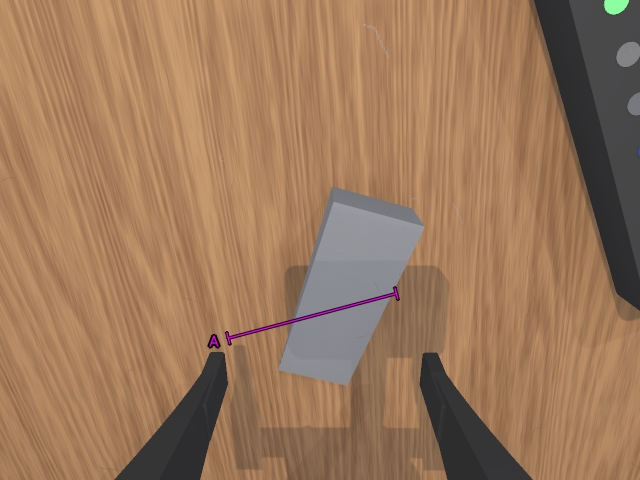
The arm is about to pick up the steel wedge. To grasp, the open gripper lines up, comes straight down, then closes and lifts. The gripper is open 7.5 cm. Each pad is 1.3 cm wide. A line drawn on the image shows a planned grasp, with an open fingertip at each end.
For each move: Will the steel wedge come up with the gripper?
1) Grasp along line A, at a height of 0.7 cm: No
